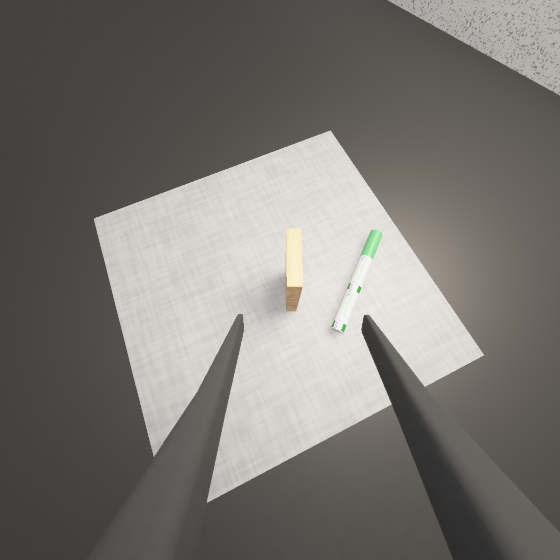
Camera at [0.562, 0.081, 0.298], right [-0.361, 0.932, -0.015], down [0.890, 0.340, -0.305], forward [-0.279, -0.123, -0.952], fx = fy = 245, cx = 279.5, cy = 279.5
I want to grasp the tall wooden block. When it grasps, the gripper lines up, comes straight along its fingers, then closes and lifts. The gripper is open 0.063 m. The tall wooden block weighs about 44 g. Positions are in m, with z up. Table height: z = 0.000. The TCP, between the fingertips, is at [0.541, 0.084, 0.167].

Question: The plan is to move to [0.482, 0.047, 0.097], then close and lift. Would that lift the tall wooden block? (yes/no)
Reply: yes

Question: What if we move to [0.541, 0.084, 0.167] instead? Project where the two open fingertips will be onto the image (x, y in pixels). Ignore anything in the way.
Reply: [245, 322] and [363, 323]

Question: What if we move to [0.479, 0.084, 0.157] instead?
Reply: [284, 234] and [383, 234]
